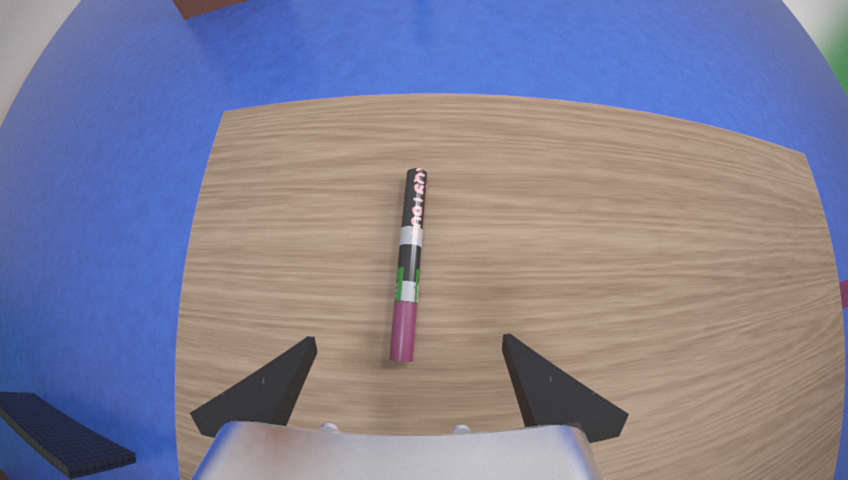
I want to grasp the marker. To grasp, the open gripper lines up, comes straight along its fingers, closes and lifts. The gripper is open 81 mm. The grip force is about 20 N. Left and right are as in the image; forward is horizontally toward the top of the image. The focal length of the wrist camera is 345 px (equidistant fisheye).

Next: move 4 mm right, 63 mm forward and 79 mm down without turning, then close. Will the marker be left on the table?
Yes.

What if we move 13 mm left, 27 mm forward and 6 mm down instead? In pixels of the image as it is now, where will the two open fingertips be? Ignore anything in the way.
(297, 286) and (469, 284)

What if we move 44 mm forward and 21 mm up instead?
(306, 234) and (507, 229)

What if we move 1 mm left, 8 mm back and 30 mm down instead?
(331, 358) and (488, 357)

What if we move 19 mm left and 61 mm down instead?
(318, 343) and (450, 343)

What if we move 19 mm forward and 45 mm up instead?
(275, 281) and (529, 276)

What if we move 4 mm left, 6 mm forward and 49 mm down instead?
(336, 333) and (477, 331)

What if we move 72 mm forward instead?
(327, 192) and (493, 187)

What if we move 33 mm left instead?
(252, 338) and (425, 343)
